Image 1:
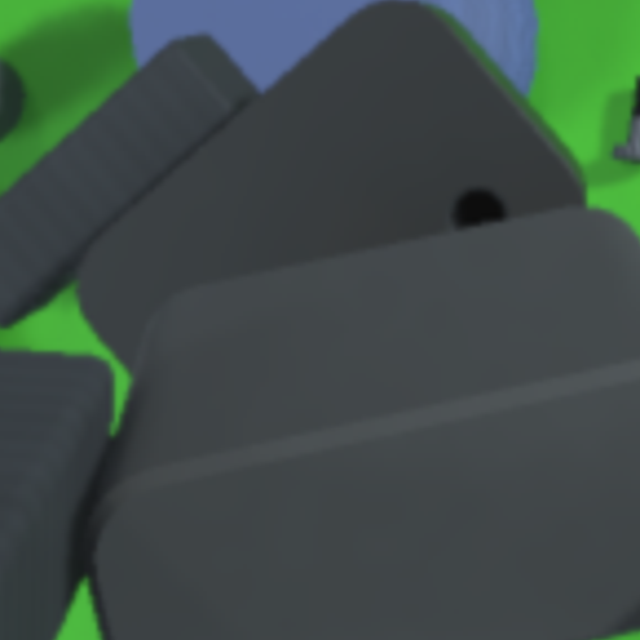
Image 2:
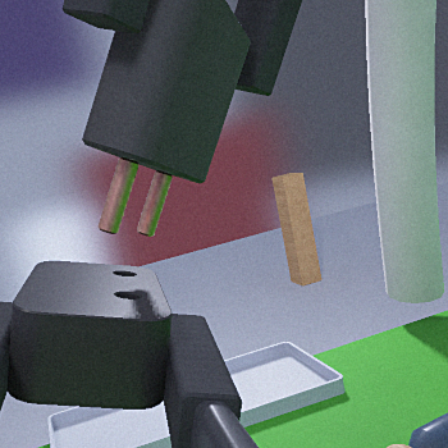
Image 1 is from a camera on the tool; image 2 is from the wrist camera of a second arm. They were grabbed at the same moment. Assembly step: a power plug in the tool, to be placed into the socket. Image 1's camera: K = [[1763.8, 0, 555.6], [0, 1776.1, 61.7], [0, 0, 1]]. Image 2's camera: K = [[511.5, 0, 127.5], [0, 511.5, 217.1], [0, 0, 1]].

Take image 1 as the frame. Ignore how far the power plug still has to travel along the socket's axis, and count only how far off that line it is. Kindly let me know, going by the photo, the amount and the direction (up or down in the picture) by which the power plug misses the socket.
Up, 1.6 mm

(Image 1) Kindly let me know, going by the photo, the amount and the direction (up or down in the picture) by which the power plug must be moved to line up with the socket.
Down, 1.6 mm

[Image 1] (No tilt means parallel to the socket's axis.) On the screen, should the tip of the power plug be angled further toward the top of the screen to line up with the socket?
No

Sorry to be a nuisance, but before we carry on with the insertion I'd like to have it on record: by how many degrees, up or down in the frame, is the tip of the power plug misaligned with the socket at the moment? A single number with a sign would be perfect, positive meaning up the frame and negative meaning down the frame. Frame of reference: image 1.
+9°

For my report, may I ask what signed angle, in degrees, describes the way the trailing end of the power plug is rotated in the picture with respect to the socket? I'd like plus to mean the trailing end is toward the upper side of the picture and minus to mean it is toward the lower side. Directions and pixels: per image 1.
-9°

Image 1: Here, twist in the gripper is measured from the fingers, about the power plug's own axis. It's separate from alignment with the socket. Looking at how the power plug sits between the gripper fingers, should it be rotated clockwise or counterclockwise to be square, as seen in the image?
Clockwise

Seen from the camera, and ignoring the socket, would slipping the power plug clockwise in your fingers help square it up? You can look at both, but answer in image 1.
Yes

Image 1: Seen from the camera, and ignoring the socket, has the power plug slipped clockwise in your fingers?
No

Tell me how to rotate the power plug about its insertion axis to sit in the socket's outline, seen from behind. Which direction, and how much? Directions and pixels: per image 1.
Counterclockwise, 30 degrees

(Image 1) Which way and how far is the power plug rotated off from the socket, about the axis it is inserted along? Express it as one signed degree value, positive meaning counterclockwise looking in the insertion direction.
-30°

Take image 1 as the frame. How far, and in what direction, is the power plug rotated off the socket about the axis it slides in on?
30 degrees clockwise

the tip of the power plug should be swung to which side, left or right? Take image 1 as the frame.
right

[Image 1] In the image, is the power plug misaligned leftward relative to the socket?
No

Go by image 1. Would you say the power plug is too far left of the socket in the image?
No
